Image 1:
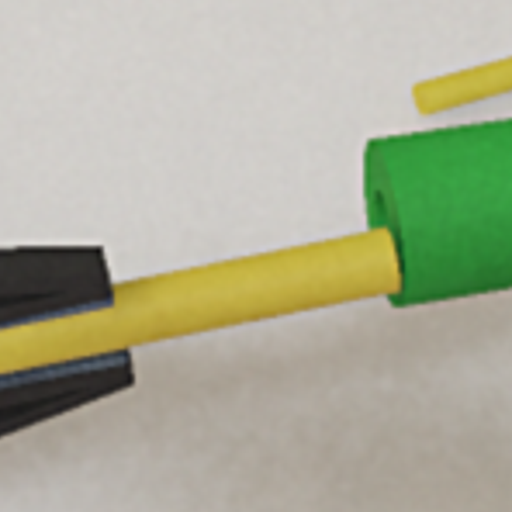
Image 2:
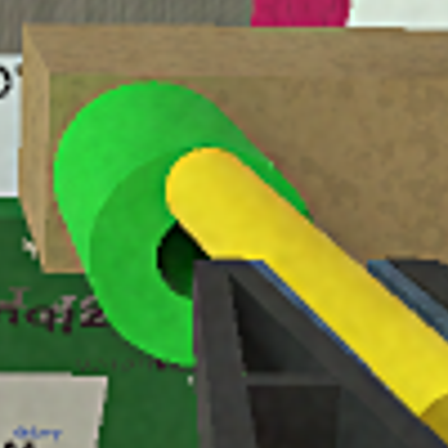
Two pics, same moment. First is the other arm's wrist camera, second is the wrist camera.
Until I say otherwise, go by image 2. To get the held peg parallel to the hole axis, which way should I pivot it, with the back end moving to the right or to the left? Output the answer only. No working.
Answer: Left
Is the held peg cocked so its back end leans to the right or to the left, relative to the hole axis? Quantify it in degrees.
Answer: Right, 4 degrees
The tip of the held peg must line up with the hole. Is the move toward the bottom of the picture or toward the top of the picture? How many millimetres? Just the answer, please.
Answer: Down, 5 mm
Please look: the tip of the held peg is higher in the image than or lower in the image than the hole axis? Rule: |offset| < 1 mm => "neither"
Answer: Higher
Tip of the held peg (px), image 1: (391, 259)
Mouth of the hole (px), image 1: (382, 223)
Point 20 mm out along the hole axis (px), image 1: (181, 255)
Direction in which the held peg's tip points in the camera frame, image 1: [0.98, -0.20, 0.03]
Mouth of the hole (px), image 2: (202, 257)
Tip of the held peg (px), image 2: (208, 189)
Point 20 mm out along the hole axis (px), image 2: (253, 334)
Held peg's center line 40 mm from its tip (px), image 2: (385, 364)
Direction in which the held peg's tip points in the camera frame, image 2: [0.00, -0.18, 0.98]
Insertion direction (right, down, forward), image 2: [0.08, -0.16, 0.98]
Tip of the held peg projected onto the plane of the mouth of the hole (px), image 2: (207, 188)
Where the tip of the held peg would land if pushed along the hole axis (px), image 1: (396, 258)
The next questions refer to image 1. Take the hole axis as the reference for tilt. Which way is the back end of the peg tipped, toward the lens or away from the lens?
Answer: Away from the lens
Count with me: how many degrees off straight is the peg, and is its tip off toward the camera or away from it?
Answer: 4 degrees, toward the camera.
